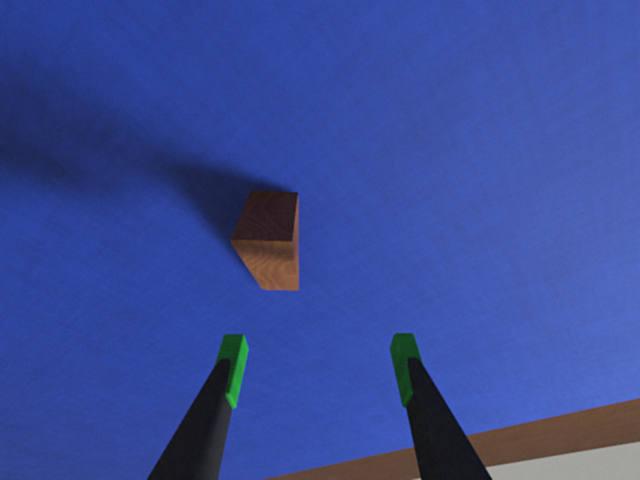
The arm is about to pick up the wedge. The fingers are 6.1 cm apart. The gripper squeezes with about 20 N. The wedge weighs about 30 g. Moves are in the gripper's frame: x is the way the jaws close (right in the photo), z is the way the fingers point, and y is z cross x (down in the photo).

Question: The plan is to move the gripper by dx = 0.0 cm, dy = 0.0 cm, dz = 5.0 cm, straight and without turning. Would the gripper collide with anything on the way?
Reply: Yes.
